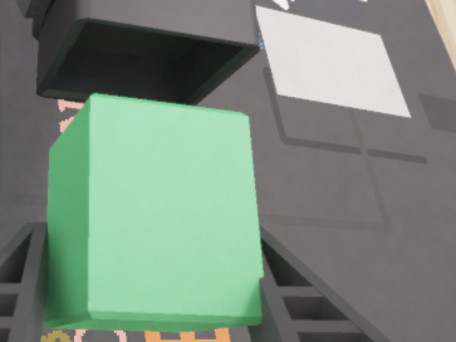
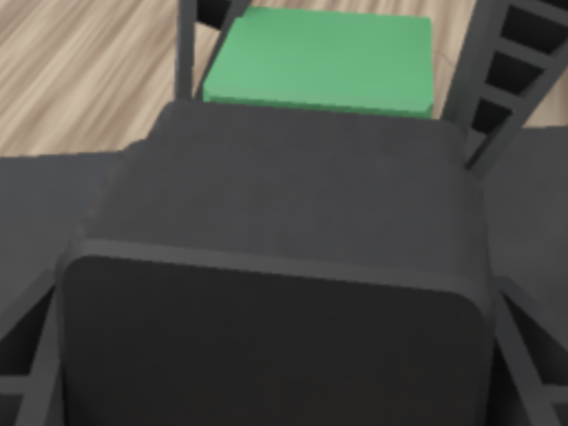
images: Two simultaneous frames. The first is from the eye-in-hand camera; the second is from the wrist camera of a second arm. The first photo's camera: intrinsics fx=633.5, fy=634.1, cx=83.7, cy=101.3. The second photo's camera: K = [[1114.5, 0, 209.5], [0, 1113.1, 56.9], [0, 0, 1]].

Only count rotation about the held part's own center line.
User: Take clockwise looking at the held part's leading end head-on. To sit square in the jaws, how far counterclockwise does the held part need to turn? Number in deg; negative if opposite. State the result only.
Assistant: -19

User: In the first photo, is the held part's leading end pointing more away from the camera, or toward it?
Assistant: Away
